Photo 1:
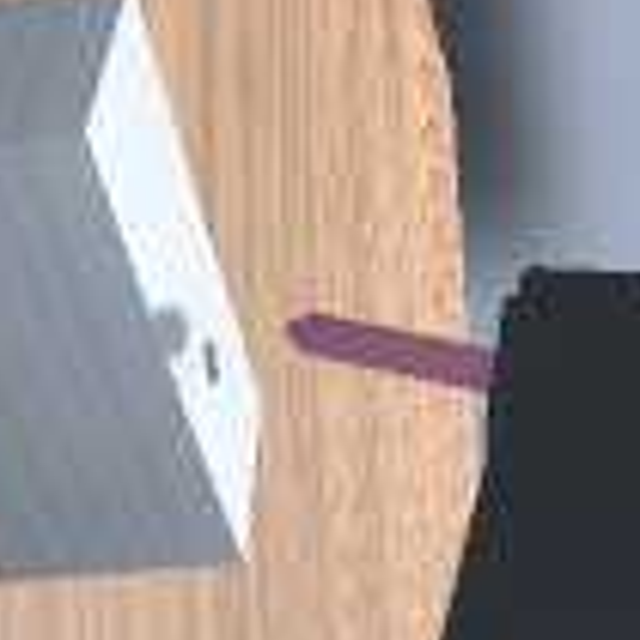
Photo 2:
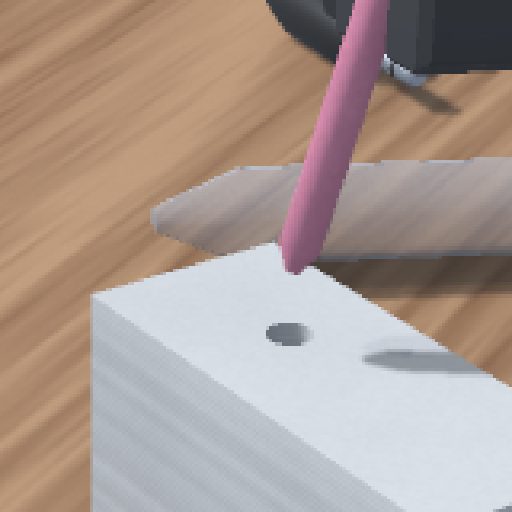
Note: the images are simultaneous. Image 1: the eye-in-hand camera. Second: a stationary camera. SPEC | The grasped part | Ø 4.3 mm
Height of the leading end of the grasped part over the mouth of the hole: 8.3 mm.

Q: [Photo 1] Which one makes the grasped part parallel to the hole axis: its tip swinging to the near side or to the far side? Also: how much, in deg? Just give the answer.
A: near side, 14°
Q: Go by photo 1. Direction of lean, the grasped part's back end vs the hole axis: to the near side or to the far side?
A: near side
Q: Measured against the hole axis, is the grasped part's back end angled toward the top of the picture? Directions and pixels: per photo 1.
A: no
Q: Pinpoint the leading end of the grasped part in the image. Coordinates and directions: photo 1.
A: [288, 328]
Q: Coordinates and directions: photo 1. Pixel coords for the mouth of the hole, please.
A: [211, 362]
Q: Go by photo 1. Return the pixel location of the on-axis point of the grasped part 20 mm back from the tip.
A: [476, 368]
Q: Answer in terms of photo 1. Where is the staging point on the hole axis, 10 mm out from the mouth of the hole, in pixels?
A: [308, 352]
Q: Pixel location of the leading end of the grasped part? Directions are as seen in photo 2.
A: [291, 272]
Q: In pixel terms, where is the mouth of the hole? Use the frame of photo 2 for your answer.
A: [289, 334]
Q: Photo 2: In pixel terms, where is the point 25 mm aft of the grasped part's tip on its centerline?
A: [369, 31]
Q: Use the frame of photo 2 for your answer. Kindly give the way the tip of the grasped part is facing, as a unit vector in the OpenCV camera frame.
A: [-0.29, 0.93, 0.20]
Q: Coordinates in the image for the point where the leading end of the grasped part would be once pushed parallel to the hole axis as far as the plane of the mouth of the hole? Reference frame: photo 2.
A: [289, 346]
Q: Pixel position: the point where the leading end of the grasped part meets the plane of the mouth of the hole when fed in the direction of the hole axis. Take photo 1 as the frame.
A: [208, 337]
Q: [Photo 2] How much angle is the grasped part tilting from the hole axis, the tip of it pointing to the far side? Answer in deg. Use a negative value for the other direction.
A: -15
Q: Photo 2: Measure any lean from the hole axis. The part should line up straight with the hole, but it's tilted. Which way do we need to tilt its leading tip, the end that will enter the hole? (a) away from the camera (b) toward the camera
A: a
